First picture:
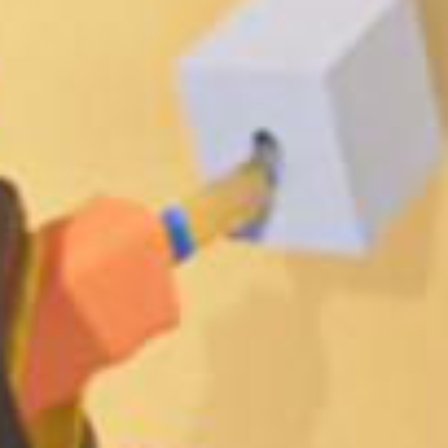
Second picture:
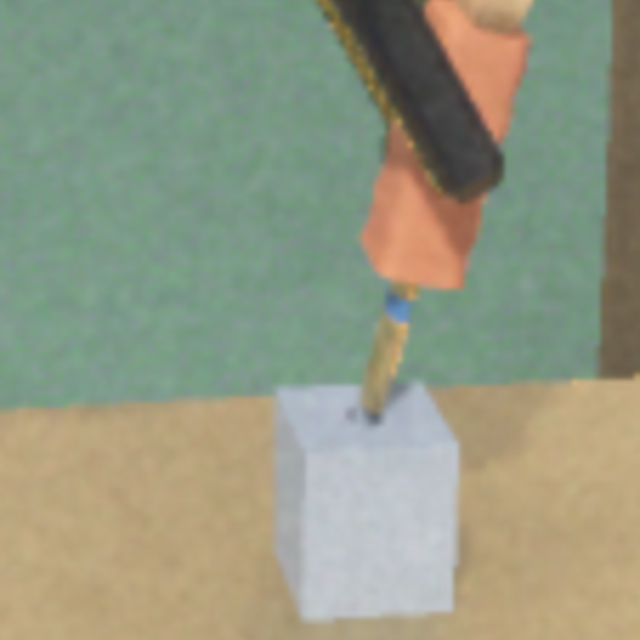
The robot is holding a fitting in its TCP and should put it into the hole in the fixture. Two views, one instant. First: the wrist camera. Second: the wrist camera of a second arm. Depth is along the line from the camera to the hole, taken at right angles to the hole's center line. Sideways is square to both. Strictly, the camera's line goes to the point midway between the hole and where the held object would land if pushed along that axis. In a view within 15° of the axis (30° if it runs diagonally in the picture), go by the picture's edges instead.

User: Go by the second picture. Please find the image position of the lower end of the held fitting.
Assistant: (371, 403)
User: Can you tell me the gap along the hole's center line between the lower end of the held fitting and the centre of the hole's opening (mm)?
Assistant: 0.5
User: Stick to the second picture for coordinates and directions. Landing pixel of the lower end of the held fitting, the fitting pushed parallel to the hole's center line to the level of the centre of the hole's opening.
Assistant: (370, 408)
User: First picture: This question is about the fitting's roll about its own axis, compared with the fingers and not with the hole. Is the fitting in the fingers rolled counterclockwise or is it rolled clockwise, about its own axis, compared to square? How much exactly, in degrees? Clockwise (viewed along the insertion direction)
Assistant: 0.9 degrees counterclockwise
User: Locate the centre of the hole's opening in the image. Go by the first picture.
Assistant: (268, 160)
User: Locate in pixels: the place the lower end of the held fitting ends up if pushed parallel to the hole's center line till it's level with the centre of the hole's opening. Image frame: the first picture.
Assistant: (263, 178)
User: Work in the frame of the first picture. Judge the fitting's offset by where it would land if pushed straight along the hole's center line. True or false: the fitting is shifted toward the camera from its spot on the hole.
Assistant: False
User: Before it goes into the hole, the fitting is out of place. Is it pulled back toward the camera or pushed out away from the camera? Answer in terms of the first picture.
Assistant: Pushed out
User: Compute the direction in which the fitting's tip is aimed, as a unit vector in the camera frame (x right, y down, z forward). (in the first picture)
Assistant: [0.68, -0.31, 0.67]
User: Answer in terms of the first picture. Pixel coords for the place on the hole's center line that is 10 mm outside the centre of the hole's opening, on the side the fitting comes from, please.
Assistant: (205, 228)
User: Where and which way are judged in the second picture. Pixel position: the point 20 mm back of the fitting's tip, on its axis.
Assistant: (428, 199)
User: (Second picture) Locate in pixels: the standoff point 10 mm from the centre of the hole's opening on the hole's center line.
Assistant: (366, 310)
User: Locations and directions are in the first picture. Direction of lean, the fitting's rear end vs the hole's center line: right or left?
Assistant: left
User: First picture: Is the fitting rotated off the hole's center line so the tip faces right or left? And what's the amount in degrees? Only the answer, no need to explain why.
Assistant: 12.2 degrees right
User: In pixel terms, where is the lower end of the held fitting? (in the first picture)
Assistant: (260, 181)
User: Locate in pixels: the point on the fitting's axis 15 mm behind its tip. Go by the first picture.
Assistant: (125, 266)
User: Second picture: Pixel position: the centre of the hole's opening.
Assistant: (364, 415)
